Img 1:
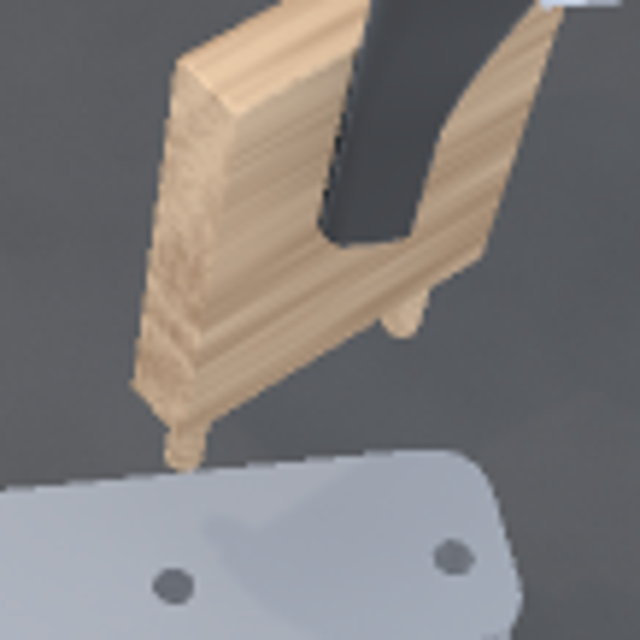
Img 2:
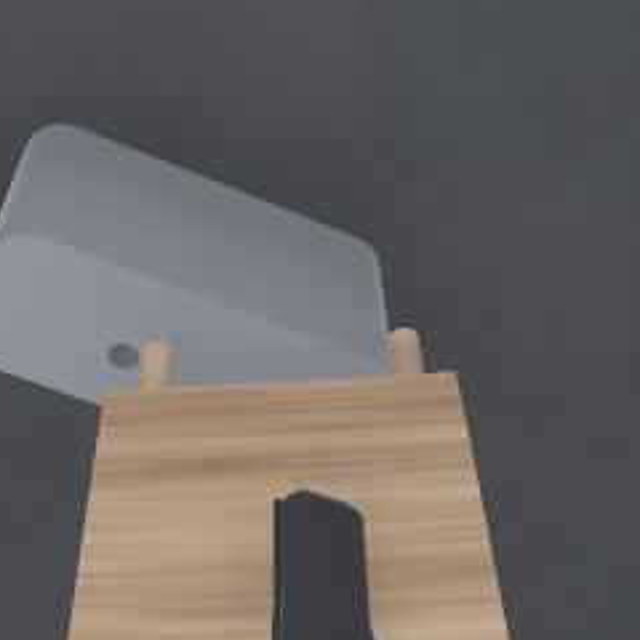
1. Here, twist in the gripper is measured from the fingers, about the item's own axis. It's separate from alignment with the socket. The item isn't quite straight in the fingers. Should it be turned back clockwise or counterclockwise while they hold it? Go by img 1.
It should be turned back clockwise, 29 degrees.

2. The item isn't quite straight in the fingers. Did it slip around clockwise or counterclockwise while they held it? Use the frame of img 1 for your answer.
It slipped around counterclockwise, 29 degrees.

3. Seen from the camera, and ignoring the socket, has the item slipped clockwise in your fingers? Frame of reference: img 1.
No

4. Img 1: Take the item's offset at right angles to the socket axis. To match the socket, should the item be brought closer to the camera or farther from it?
Closer

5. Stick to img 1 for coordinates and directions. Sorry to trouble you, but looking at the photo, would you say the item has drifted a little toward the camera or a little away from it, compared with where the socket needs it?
away

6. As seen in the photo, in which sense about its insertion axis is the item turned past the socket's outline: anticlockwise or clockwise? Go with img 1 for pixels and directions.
anticlockwise

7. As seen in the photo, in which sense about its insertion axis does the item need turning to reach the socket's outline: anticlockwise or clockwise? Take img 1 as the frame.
clockwise

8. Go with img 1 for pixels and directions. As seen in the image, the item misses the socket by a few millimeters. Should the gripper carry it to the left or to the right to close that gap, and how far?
To the right, 8.9 mm

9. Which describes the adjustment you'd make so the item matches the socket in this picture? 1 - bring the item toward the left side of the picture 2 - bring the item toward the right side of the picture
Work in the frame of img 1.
2
